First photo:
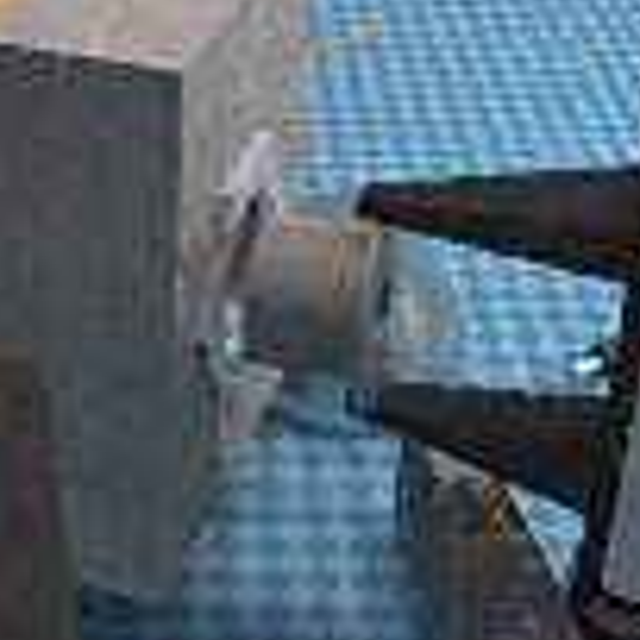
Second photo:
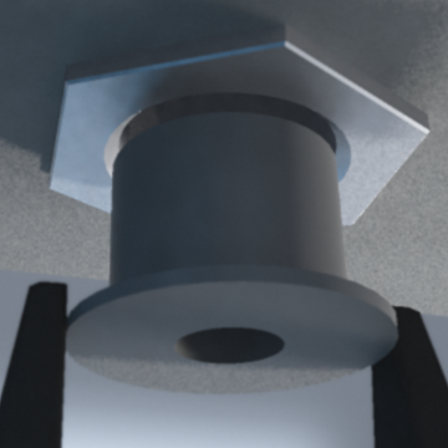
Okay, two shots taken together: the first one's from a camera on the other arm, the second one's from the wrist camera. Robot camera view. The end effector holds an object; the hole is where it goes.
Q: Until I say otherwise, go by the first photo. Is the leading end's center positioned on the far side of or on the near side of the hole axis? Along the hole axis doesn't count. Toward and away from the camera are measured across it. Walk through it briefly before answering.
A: The first photo: leading end at [262, 289], hole at [248, 269]
The second photo: leading end at [223, 173], hole at [226, 163]
Let g be the gap along the axis, d the offset away from the first photo's camera, and s the offset downward in the first photo
s ≈ 3.5 mm
In the first photo it looks 3.7 mm out along the axis: 0.98 g + 0.22 d = 3.7
In the second photo it looks -0.4 mm across the axis (right is positive): -0.73 d - 0.68 s = -0.4
Solving: g = 4.4 mm, d = -2.7 mm
Answer: near side

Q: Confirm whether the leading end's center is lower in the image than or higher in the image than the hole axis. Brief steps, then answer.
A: Leading end at [262, 289], hole at [248, 269]
Gap along the axis ≈ 4.3 mm
Pushed straight in, it lands at [242, 285]
Its miss has a component of 16.9 px toward the bottom of the picture
Scale that way ≈ 4.78 px/mm
Offset = 16.9 / 4.78 = 3.5 mm
Answer: lower

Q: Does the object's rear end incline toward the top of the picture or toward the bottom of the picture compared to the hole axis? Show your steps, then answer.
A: Leading end at [262, 289]
20 mm back along its center line: [355, 305]
If it were straight, that would be at [355, 307]
The difference has a component of 2.6 px toward the top of the picture
At about 4.88 px/mm, that's 2.6 / 4.88 = 0.5 mm
Its rear end leans asin(0.5 / 20) = 1° that way, so its leading end points toward the bottom of the picture
Answer: up

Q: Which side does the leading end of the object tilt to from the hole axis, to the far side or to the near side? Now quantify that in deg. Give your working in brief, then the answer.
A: If it were straight, the object would be seen about 78° from end-on
It's seen about 77° from end-on
Its rear end leans 78 - 77 = 1° to the near side, so its leading end points to the far side
Answer: far side, 1°
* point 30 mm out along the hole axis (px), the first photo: [387, 296]
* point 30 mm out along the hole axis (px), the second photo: [226, 356]
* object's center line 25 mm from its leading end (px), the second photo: [229, 340]
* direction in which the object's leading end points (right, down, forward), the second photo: [0.00, -0.89, 0.46]
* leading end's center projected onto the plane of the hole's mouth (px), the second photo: [223, 147]
